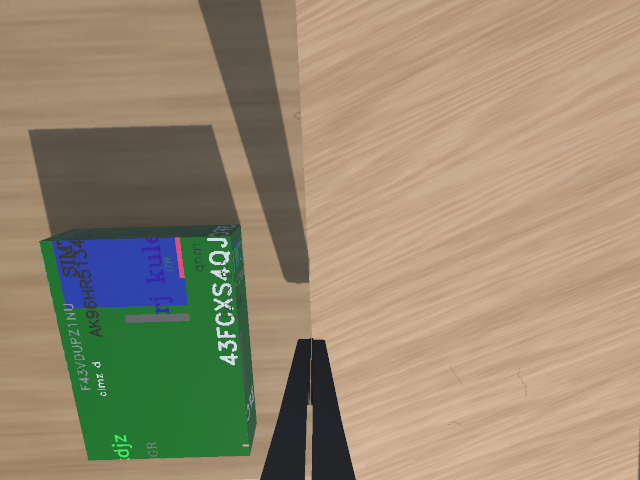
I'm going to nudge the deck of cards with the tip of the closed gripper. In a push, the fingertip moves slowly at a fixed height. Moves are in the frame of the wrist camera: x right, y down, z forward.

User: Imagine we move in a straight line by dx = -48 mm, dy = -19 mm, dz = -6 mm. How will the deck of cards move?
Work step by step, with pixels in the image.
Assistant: The push goes from [311, 345] to [180, 297].
In the image, it goes mostly left.
The center of mass is at [162, 344]. Projected to the push's height, it's at [160, 348].
The push's line passes above the center of mass.
Pushing left, above the center of mass, turns it counterclockwise.
Answer: It slides, and turns counterclockwise by about 25° (seen from above).

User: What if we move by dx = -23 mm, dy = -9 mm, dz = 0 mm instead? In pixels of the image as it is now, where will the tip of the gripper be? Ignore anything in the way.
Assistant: [252, 322]
